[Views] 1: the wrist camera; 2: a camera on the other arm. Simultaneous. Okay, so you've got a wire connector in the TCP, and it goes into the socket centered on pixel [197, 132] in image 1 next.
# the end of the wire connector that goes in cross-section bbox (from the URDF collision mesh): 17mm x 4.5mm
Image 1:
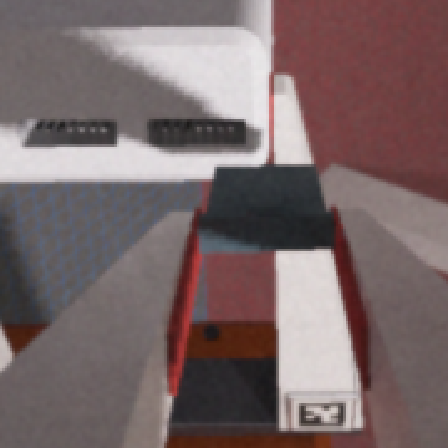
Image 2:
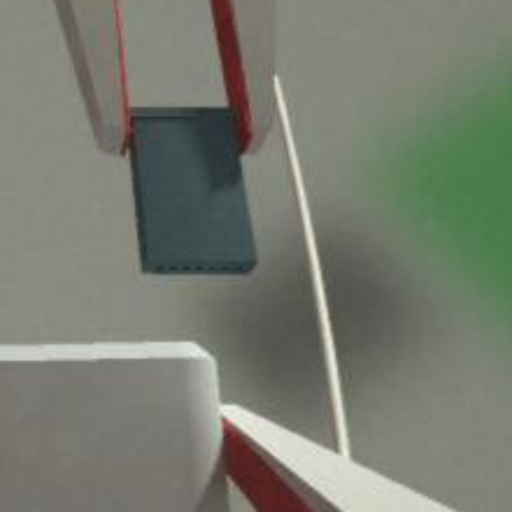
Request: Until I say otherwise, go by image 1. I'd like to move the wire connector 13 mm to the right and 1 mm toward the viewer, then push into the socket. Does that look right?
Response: Not yet. That move goes the wrong way. Swing the wire connector's rear end 12.5 deg away from the viewer, pivoting on its tip. Shift the wire connector 13 mm to the left and 1 mm toward the viewer. Then push it straight in.
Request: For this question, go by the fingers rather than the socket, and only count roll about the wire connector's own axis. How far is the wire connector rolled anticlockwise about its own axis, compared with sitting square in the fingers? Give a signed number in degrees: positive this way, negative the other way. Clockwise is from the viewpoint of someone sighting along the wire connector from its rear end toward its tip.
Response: 0.0
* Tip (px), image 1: (265, 177)
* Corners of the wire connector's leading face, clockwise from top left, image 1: (214, 165), (316, 163), (316, 189), (214, 191)
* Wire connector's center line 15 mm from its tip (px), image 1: (265, 204)
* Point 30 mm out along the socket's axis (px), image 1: (179, 219)
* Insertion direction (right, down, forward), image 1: [0.00, -0.32, 0.95]
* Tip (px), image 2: (199, 268)
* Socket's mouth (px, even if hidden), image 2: (121, 351)
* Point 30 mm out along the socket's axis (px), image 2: (107, 165)
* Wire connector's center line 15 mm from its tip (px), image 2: (187, 184)
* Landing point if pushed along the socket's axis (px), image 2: (207, 346)
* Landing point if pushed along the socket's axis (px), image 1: (266, 145)
